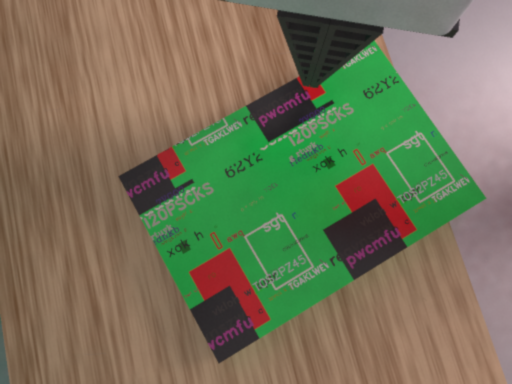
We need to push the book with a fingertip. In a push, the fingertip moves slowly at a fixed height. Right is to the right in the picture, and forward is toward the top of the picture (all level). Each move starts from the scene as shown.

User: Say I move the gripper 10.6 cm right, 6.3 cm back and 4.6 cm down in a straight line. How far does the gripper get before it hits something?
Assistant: About 7.5 cm

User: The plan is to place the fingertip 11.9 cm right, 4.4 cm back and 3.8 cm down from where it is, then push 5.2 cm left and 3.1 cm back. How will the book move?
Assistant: It slides, and turns clockwise by about 15° (seen from above).

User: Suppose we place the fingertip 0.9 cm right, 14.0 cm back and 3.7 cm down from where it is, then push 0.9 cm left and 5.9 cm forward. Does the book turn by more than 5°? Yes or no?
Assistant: No
